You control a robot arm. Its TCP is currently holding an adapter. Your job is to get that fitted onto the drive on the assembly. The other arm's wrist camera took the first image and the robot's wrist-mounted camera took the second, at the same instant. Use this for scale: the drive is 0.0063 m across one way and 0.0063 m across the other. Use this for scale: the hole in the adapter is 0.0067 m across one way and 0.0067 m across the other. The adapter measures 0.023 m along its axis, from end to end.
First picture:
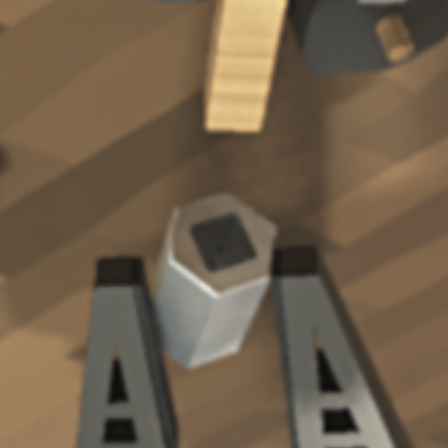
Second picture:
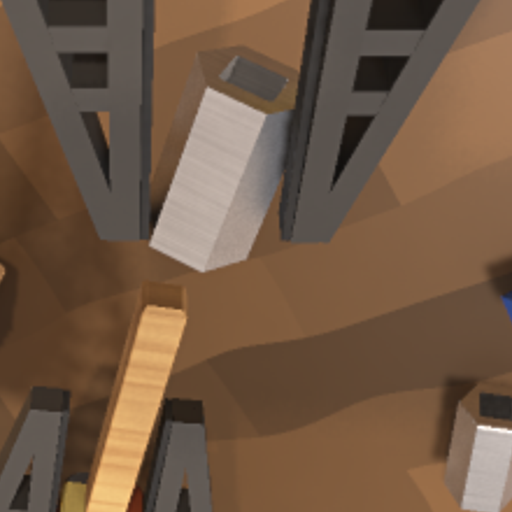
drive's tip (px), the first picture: [232, 110]
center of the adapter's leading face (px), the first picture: [222, 241]
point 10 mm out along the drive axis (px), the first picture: [224, 157]
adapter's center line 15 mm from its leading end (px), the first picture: [203, 292]
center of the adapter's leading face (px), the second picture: [193, 235]
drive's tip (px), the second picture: [165, 295]
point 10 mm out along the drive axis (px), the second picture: [181, 242]
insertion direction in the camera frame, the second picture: [-0.19, 0.74, 0.64]
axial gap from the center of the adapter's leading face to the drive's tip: 17.8 mm
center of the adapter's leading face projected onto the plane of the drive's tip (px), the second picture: [163, 333]
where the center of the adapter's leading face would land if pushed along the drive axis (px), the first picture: [236, 164]
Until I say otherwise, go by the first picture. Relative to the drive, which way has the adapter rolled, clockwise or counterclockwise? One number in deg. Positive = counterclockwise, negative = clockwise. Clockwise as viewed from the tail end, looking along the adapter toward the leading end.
-24
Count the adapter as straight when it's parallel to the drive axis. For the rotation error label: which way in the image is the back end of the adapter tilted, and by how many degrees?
Left, 5°
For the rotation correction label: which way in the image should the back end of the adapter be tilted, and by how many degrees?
Right, 5°
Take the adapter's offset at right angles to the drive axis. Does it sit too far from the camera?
No.
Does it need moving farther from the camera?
Yes.
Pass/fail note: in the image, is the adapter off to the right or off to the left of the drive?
Off to the right
